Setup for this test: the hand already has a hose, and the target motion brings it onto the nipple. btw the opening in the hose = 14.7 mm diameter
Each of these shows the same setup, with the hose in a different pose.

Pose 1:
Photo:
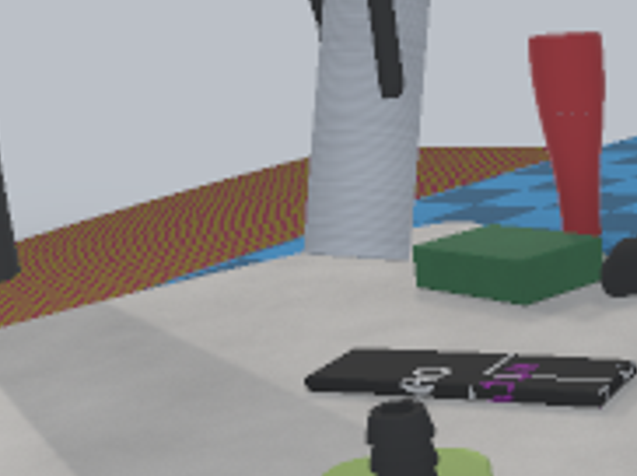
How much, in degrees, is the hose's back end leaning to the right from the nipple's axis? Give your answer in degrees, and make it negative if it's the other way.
12

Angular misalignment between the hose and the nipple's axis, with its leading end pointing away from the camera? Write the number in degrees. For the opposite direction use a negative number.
-13

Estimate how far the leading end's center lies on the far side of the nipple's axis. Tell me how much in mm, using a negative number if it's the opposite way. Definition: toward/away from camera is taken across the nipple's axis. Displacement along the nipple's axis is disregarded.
-1.6
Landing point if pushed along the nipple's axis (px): (377, 414)

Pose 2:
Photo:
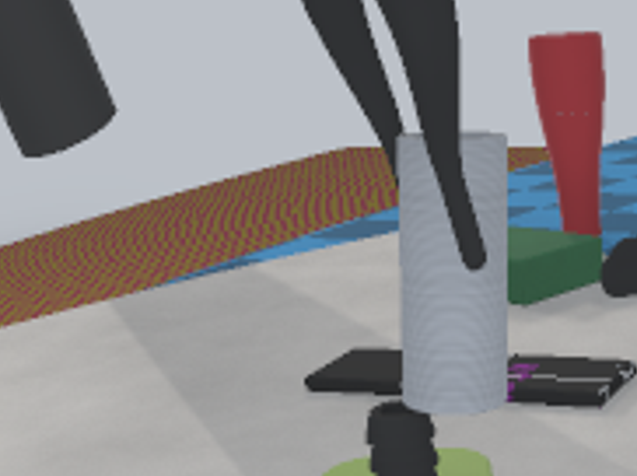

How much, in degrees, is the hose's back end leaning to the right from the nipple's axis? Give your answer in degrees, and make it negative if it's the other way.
6

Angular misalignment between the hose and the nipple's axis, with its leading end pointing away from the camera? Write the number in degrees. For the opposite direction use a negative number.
-2

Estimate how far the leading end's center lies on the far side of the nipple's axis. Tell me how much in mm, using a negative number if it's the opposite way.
-4.5
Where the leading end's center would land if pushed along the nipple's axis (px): (455, 409)

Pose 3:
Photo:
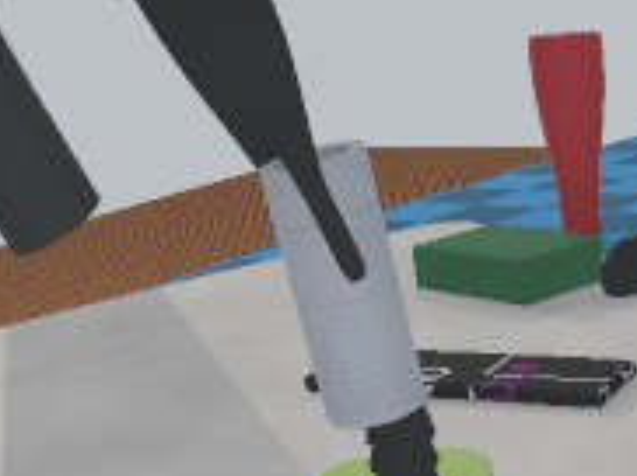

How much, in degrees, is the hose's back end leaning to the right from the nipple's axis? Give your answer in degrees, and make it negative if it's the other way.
-6

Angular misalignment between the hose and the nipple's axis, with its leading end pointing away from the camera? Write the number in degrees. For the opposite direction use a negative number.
3

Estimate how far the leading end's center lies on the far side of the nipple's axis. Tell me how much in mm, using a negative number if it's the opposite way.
-1.0
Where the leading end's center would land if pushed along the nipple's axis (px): (378, 413)

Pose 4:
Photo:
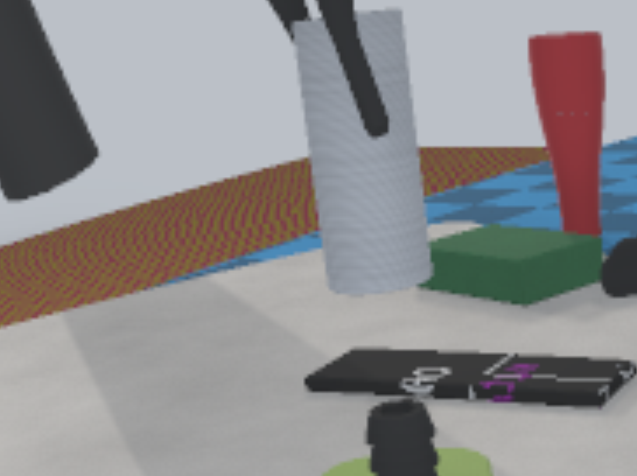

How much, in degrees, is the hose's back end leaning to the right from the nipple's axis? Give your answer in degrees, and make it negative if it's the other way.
0

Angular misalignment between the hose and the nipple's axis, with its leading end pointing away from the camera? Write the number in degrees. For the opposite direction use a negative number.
0

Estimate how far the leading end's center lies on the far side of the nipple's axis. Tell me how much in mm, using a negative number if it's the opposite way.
0.0
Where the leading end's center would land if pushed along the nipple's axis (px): (397, 409)

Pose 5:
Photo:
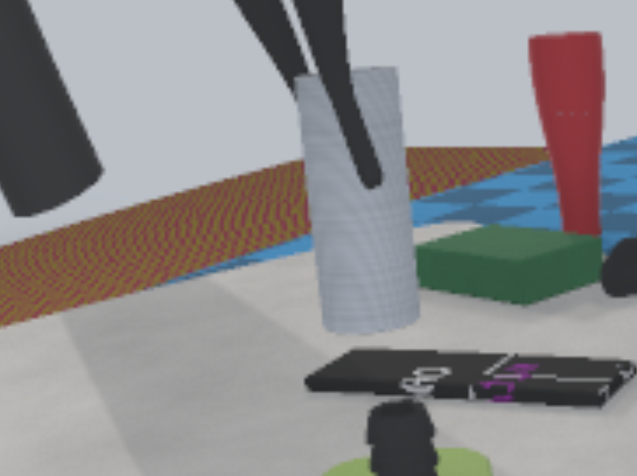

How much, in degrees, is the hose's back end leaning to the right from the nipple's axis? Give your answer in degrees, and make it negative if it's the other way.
1

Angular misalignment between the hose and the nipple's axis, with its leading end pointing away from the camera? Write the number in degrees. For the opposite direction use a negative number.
-1

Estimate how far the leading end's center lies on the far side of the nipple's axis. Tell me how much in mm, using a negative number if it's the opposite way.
14.3
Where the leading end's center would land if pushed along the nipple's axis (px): (381, 389)

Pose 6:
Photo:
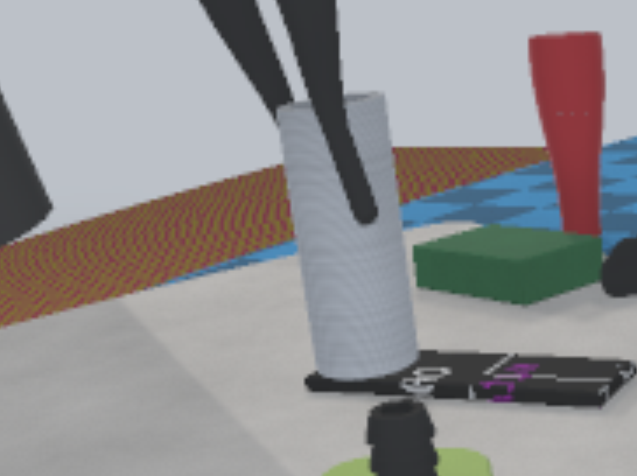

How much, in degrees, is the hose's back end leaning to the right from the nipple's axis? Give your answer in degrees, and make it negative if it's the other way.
0

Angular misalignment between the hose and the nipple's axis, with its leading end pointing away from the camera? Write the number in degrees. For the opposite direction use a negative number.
1

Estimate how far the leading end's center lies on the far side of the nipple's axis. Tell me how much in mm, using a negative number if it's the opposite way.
-0.9
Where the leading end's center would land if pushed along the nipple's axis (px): (374, 413)

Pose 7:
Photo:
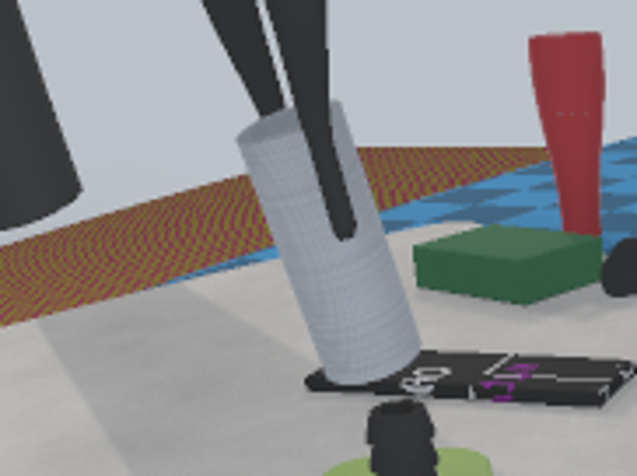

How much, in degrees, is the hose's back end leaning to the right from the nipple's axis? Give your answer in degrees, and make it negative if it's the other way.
-11

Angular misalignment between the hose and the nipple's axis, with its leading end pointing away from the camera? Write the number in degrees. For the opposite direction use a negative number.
10

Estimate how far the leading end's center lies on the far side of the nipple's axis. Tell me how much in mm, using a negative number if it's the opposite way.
3.9
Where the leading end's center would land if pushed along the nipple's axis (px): (380, 405)
